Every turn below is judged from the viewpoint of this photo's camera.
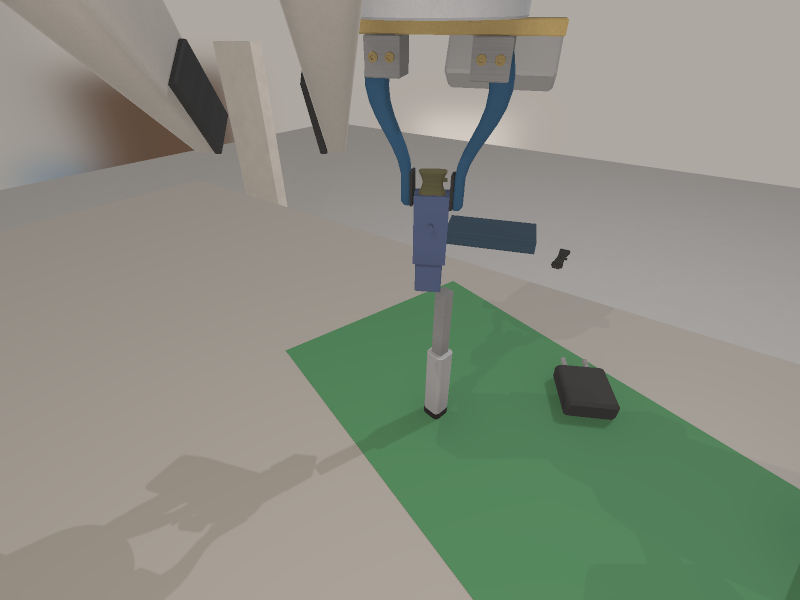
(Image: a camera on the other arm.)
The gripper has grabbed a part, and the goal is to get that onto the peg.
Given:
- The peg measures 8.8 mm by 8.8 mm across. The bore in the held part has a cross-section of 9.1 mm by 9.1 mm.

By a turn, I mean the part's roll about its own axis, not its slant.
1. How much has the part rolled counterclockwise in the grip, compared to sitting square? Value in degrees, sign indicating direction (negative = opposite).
10

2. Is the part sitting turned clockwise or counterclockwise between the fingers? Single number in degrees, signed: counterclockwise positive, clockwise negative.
10
